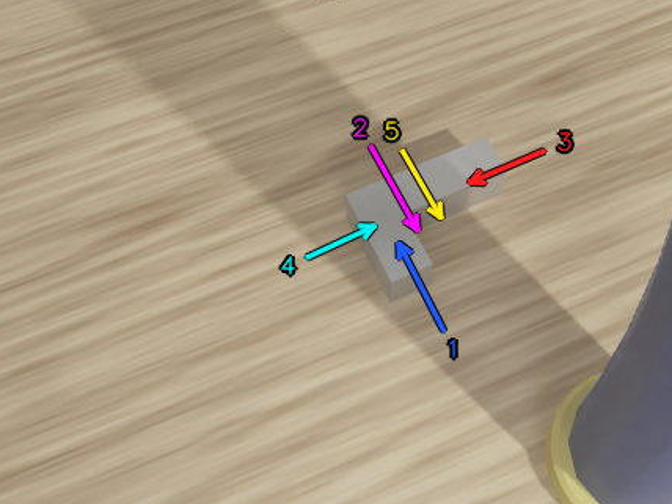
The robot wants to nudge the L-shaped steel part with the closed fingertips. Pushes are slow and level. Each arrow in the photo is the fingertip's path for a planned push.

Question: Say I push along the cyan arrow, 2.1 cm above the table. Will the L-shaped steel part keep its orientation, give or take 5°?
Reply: Yes
